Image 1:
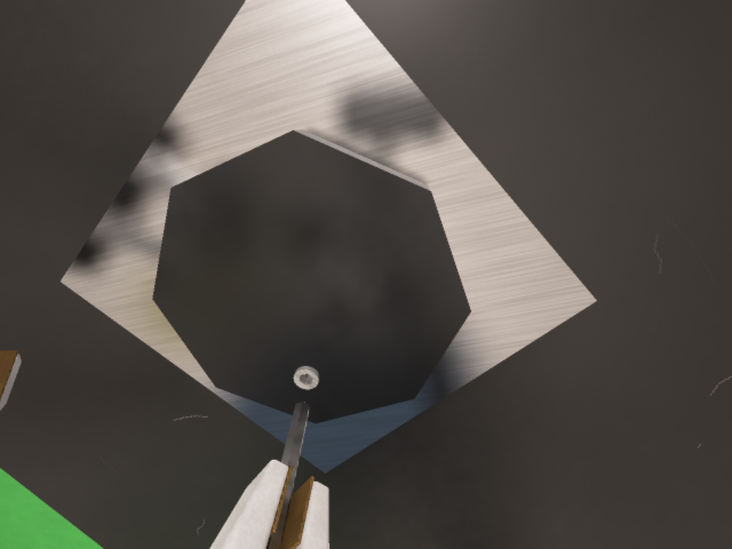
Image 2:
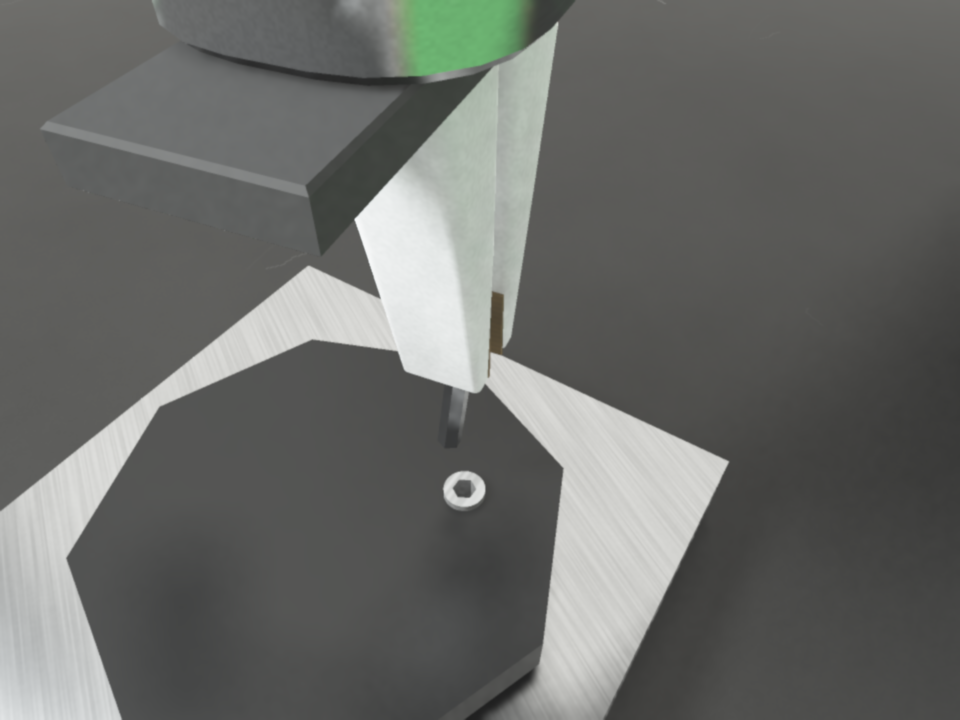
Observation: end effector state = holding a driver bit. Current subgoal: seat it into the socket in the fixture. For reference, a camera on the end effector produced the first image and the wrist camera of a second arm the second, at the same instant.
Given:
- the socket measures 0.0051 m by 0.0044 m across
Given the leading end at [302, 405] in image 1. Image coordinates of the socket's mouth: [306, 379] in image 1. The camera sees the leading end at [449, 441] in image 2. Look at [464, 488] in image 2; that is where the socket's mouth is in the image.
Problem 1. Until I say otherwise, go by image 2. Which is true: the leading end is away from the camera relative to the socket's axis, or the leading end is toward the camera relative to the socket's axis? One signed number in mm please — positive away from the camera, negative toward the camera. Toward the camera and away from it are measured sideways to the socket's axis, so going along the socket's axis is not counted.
2.0
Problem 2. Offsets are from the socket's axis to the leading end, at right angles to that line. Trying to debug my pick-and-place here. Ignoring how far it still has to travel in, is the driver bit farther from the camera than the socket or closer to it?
Farther
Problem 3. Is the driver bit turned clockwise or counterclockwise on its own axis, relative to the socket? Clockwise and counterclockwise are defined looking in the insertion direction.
Counterclockwise
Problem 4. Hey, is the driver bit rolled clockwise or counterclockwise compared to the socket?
Counterclockwise
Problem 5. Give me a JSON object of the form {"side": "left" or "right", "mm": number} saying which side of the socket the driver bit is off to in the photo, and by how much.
{"side": "left", "mm": 2.9}
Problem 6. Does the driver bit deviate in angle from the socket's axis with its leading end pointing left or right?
Left
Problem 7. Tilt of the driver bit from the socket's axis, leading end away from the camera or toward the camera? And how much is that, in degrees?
Toward, 3°
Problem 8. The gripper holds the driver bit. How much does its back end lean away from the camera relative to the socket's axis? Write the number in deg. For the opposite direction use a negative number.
3
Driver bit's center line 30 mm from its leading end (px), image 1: [276, 520]
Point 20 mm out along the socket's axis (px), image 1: [289, 427]
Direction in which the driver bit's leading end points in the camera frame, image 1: [0.04, -0.50, 0.86]
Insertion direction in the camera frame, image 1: [0.08, -0.40, 0.92]
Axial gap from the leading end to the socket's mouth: 14.0 mm
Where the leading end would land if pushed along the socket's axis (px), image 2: [450, 480]
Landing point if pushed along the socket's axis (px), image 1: [312, 374]
